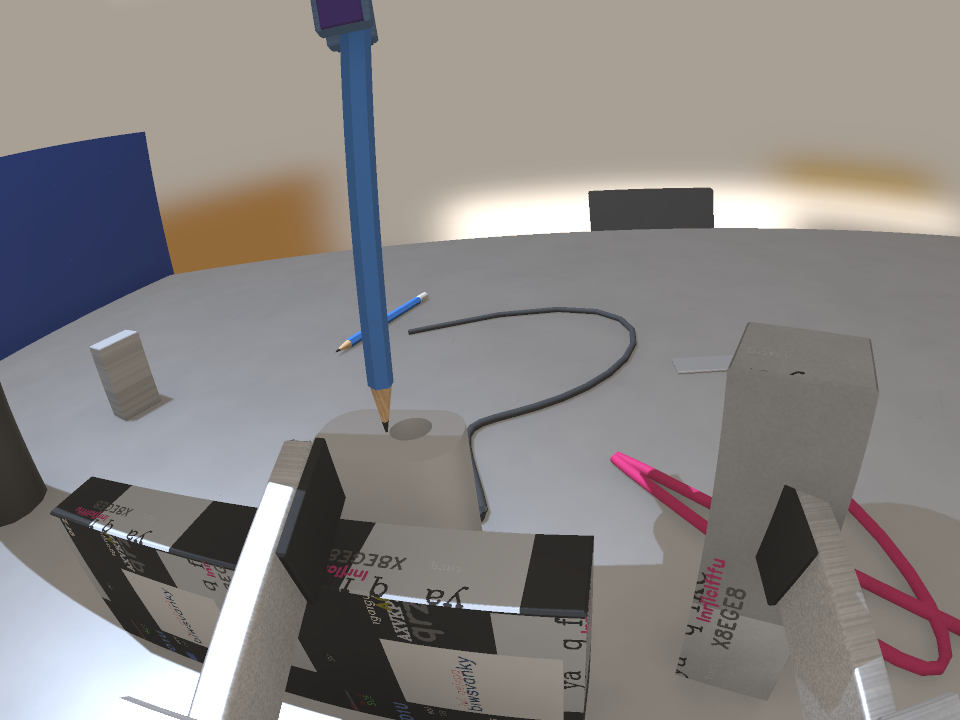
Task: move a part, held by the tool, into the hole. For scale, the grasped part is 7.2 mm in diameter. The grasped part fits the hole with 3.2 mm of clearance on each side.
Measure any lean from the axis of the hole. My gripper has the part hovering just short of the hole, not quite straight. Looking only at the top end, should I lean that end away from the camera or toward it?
Away from the camera.
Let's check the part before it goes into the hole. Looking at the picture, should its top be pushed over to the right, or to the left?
Left
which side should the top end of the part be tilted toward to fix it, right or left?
left
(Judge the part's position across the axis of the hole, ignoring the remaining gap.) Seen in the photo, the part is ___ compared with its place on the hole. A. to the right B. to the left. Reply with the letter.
B
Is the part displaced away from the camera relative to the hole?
No
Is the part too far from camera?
No
